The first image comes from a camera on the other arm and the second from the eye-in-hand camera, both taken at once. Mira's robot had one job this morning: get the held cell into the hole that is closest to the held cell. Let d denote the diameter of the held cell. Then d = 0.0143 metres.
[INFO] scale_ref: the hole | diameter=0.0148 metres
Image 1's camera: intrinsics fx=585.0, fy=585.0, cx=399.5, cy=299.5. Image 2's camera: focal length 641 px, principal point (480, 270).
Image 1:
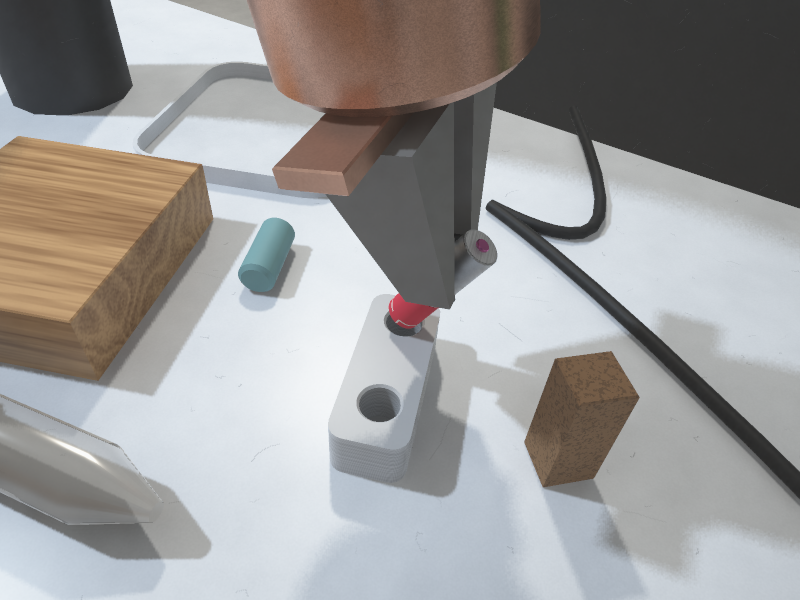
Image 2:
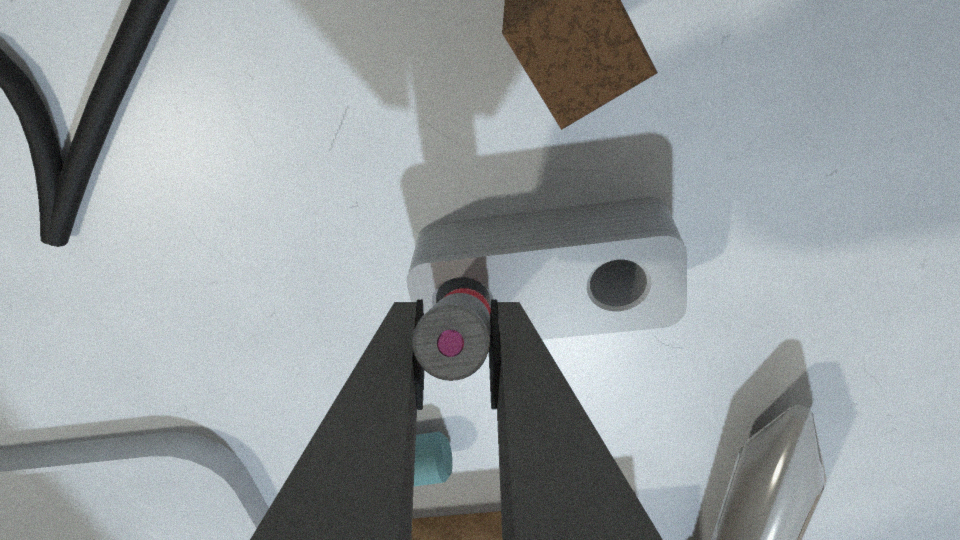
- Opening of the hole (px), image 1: (404, 321)
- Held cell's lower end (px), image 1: (403, 312)
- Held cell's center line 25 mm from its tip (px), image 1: (439, 282)
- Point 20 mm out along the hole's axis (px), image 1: (407, 284)
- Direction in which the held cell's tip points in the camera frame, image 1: [-0.52, 0.46, 0.72]
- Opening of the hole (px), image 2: (462, 302)
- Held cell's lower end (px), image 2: (464, 315)
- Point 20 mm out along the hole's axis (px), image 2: (457, 349)
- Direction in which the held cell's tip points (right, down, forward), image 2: [0.02, -0.03, 1.00]
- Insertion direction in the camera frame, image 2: [0.05, -0.53, 0.84]
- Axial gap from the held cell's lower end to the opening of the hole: 5.4 mm
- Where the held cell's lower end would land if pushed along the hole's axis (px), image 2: (465, 303)
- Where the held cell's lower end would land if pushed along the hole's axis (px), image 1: (402, 322)

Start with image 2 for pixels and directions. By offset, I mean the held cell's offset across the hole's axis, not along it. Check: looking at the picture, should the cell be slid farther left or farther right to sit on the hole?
Farther left

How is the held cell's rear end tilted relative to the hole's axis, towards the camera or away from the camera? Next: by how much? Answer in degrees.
30.6 degrees towards

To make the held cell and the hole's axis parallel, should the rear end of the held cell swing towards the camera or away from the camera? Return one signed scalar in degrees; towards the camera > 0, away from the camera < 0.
-30.6
